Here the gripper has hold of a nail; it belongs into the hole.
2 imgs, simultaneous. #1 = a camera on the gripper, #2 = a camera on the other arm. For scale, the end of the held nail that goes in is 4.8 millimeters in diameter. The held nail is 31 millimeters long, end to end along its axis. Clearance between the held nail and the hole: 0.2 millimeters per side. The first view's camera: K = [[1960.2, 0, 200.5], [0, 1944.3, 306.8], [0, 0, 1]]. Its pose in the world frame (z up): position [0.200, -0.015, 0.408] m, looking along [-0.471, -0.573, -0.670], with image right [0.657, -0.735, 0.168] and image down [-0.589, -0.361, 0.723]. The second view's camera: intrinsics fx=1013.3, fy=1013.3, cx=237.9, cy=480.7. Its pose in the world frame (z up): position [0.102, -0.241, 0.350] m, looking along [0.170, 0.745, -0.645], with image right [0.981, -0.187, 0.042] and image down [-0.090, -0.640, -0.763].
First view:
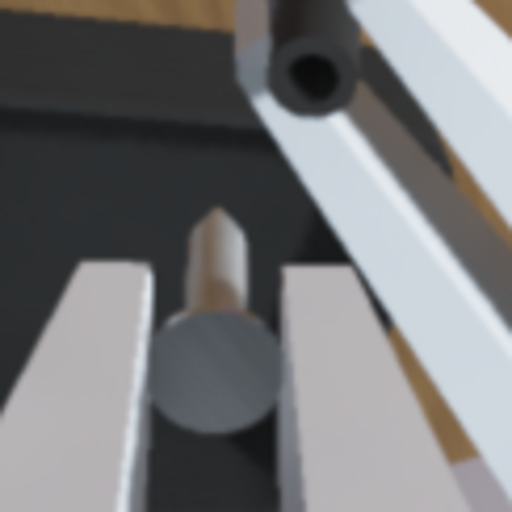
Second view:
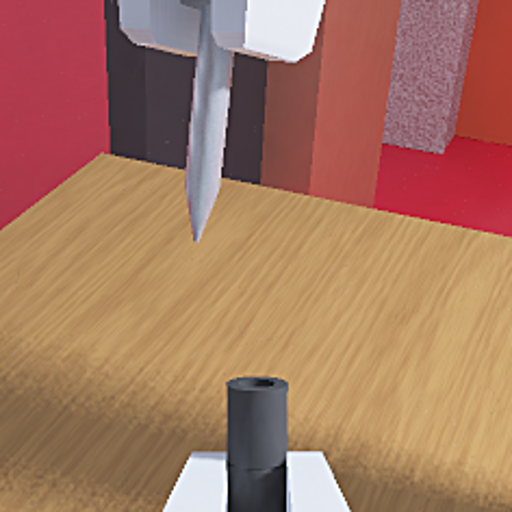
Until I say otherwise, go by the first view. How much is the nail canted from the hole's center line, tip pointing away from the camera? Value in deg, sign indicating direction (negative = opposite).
6
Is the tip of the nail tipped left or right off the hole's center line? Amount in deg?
left, 4°
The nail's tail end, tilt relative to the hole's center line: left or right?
right
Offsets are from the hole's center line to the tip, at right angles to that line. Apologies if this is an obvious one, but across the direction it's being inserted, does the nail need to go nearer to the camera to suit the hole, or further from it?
nearer
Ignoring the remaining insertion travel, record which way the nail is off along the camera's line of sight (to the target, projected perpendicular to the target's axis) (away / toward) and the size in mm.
Away, 4.9 mm
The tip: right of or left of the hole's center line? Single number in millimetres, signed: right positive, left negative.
-7.1
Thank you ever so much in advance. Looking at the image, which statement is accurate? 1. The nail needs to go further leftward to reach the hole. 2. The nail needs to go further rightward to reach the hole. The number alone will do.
2
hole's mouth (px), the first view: [312, 78]
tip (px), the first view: [217, 210]
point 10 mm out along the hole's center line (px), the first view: [307, 124]
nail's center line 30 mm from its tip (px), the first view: [214, 367]
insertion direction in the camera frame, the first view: [0.09, -0.53, 0.84]
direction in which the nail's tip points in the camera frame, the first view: [0.01, -0.45, 0.89]
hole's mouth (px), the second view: [257, 383]
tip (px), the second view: [196, 241]
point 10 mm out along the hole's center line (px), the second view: [257, 314]
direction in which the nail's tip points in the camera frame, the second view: [-0.12, 0.95, 0.30]
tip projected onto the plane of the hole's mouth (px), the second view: [198, 381]
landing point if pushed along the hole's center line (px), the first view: [234, 113]
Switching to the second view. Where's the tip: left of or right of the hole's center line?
left
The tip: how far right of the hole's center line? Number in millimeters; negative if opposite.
-8.5
